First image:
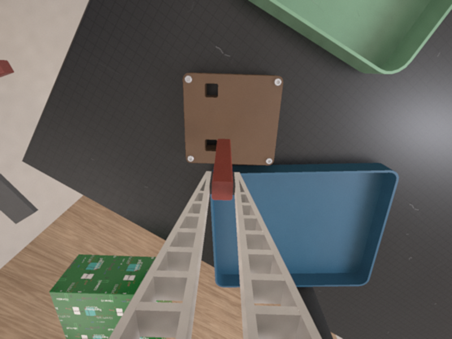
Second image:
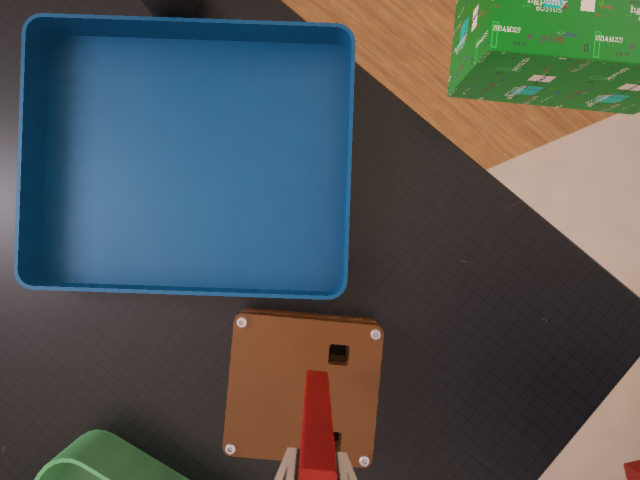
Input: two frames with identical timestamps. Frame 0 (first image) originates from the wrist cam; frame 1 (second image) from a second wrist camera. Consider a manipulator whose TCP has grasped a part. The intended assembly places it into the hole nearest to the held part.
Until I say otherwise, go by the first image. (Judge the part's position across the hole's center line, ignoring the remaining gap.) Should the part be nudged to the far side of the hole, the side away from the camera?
Yes
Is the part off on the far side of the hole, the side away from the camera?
No
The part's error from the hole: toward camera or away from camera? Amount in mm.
Toward camera, 9.9 mm.
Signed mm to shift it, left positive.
12.7 mm
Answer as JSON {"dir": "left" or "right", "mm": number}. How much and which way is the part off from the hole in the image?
{"dir": "right", "mm": 12.7}
